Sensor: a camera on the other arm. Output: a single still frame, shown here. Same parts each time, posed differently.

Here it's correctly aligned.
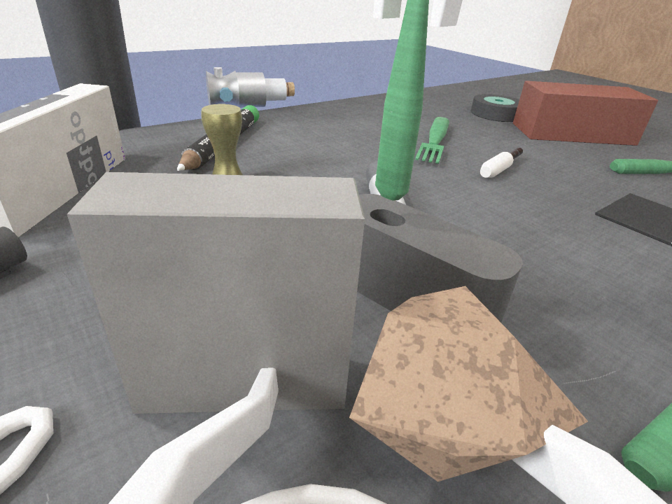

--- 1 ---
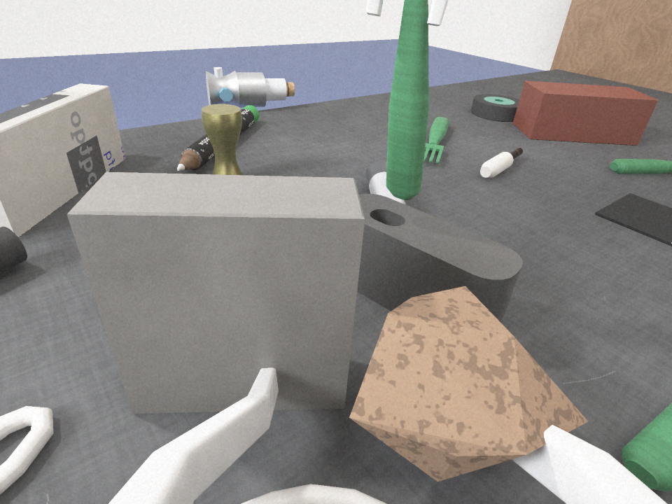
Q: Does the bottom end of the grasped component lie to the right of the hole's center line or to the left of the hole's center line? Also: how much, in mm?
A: 5.0 mm right

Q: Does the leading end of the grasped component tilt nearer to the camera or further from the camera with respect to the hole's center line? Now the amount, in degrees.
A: 8° further

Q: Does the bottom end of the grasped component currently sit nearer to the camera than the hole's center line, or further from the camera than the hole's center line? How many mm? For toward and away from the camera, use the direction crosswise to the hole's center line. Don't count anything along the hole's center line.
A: 1.2 mm nearer
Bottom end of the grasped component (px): (402, 195)

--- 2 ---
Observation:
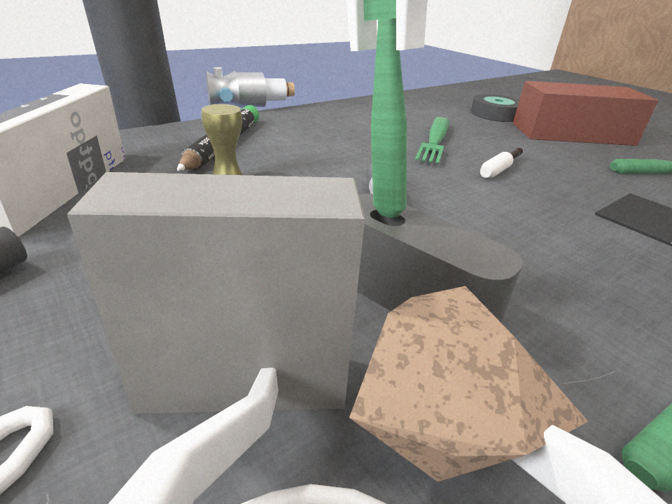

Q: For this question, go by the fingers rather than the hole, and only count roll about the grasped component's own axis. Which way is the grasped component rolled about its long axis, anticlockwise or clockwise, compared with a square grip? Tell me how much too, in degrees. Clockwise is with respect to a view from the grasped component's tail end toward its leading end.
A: 10° anticlockwise

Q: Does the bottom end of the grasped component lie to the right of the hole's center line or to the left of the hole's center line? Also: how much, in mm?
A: 0.8 mm right

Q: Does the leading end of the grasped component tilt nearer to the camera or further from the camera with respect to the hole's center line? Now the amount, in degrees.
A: 5° nearer

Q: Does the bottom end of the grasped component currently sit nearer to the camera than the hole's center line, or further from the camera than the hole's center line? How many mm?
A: 1.6 mm further
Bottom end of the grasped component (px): (389, 214)

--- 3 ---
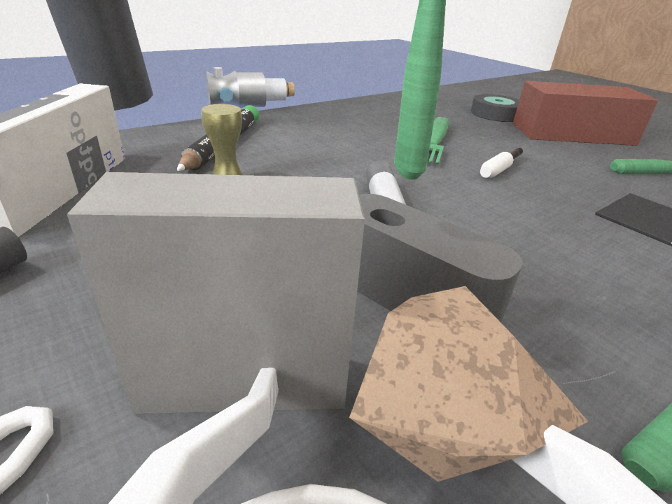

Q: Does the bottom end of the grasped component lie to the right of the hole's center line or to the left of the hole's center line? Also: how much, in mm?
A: 6.1 mm right

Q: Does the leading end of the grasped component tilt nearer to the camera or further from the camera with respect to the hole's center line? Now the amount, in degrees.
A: 2° nearer

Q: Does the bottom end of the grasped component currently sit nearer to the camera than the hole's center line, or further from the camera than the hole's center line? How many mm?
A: 3.3 mm nearer
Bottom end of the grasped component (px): (408, 175)

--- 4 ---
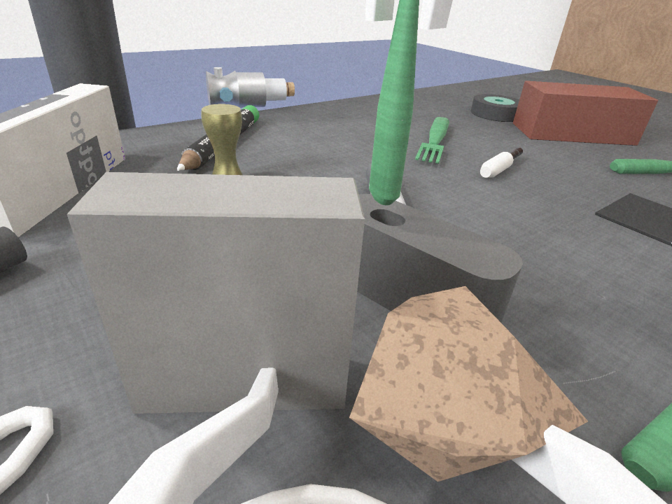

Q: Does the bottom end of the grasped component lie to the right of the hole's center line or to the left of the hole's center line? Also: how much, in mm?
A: 2.9 mm left

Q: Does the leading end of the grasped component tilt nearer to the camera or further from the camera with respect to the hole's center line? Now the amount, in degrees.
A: 0°

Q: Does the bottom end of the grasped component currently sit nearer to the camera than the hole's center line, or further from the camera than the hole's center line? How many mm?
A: 3.6 mm nearer
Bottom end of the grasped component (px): (383, 200)

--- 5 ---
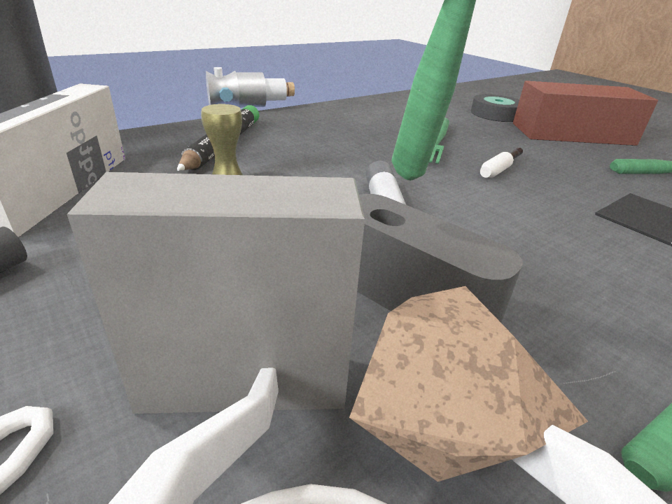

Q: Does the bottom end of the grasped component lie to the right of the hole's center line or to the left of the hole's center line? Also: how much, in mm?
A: 4.9 mm right

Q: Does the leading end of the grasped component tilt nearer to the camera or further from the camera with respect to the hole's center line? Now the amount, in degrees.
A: 13° further

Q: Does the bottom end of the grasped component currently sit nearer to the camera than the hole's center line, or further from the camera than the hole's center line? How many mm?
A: 2.8 mm nearer
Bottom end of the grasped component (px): (405, 173)

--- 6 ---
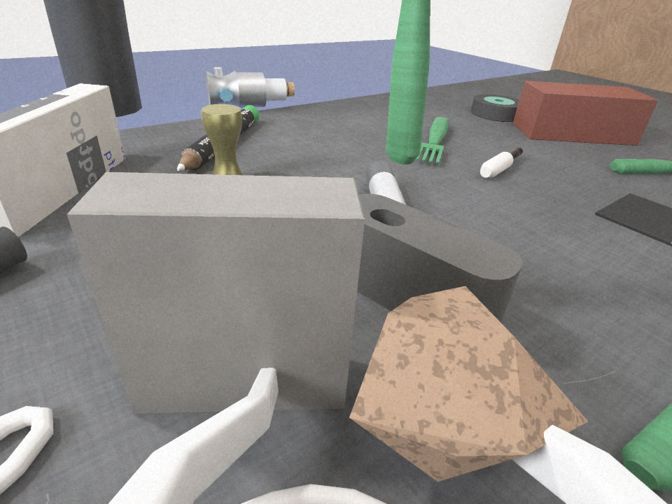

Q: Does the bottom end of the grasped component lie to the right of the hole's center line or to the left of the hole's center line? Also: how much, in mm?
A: 2.6 mm right

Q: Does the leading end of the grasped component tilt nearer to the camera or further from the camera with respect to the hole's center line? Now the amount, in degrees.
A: 5° nearer

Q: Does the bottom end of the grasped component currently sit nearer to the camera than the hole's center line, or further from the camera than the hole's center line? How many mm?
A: 4.4 mm further
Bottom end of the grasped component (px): (401, 161)
